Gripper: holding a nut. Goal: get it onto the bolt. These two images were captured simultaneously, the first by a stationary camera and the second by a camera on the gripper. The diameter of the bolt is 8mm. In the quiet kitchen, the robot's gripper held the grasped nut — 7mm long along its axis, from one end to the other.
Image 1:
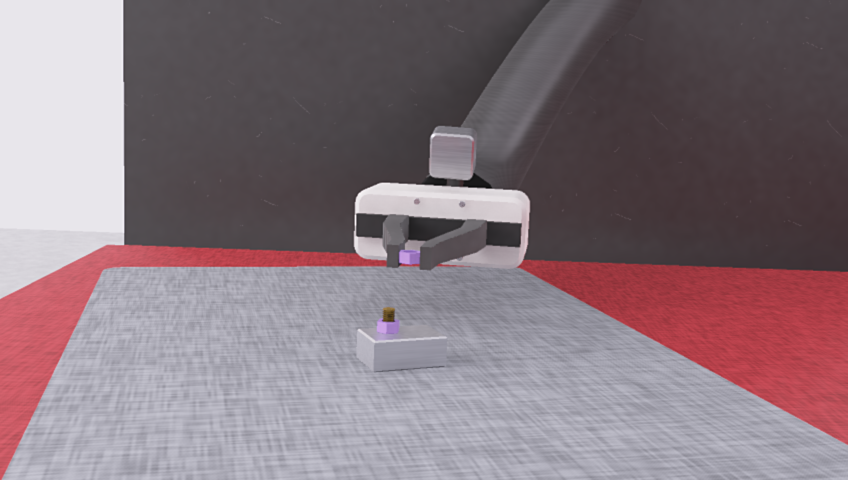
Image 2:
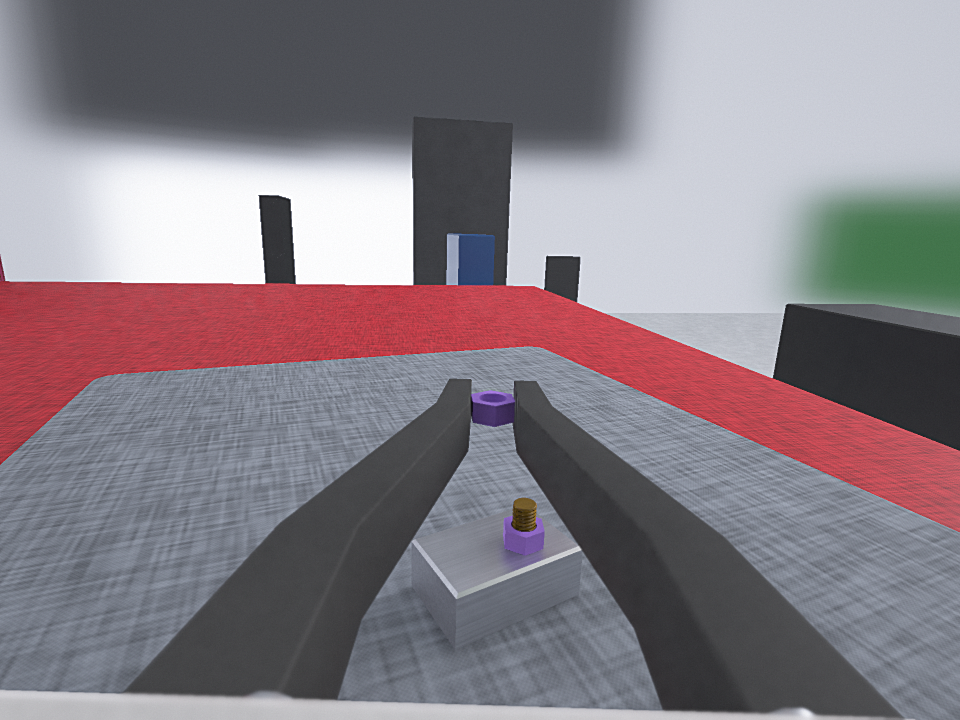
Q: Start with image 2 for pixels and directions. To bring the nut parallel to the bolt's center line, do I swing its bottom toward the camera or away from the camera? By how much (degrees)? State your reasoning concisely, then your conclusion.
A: Bottom at (492, 418)
10 mm back along its center line: (493, 387)
If it were straight, that would be at (493, 387)
The difference has a component of 0.0 px toward the camera
At about 0.99 px/mm, that's 0.0 / 0.99 = 0.0 mm
Its tail end leans asin(0.0 / 10) = 0° that way
Final answer: 0 degrees
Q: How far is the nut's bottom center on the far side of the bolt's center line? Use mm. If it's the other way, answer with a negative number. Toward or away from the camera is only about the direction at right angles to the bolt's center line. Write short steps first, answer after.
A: Image 2: bottom at (492, 418), bolt at (525, 503)
Image 1: bottom at (410, 262), bolt at (389, 308)
Let g be the gap along the axis, d the offset away from image 2's camera, and s the offset to the right in image 2
s ≈ -11.7 mm
In image 2 it looks 24.4 mm out along the axis: 0.87 g + 0.5 d + 0.02 s = 24.4
In image 1 it looks 28.9 mm out along the axis: 0.97 g - 0.22 d + 0.06 s = 28.9
Solving: g = 29.9 mm, d = -2.7 mm
Final answer: -2.7
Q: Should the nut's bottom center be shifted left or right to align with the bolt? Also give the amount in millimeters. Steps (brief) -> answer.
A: Bottom at (492, 418), bolt at (525, 503)
Gap along the axis ≈ 29.8 mm
Pushed straight on, it lands at (489, 504)
Its miss has a component of 35.9 px left
Scale that way ≈ 3.07 px/mm
Offset = 35.9 / 3.07 = 11.7 mm
Final answer: right, 11.7 mm
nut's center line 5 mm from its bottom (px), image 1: (410, 254)
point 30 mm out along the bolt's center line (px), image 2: (529, 417)
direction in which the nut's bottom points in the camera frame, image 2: [-0.03, 0.97, 0.25]
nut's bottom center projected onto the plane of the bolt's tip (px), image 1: (408, 309)
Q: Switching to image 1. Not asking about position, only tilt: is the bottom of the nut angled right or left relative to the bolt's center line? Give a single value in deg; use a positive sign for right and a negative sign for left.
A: 0
